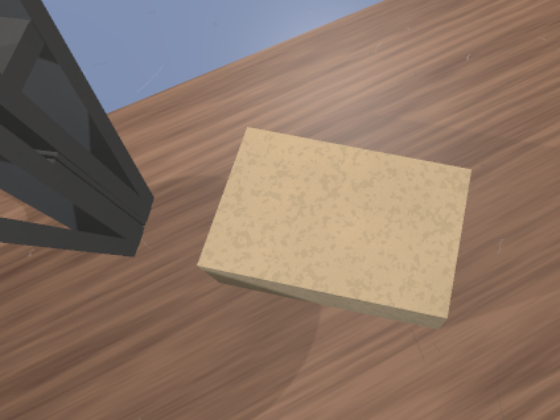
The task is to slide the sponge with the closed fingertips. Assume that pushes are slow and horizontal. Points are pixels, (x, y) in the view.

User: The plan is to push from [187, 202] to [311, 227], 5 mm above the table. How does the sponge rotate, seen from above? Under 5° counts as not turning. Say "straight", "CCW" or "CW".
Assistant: straight
